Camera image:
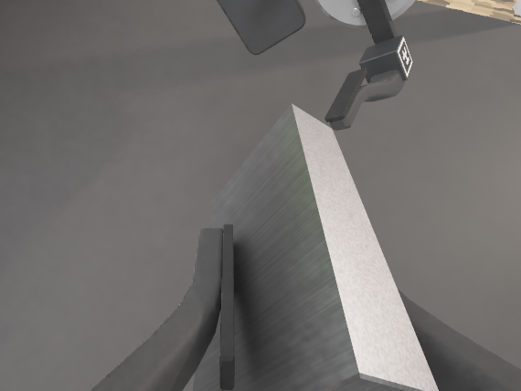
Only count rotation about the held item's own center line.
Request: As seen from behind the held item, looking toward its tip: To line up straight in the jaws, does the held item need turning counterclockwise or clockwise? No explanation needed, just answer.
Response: counterclockwise
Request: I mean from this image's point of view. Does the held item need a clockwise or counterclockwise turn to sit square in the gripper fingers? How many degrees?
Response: counterclockwise, 31.1°
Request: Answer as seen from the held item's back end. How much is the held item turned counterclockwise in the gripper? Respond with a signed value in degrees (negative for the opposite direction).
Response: -31.1
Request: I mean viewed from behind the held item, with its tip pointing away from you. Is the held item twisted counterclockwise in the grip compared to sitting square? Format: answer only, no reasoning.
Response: no
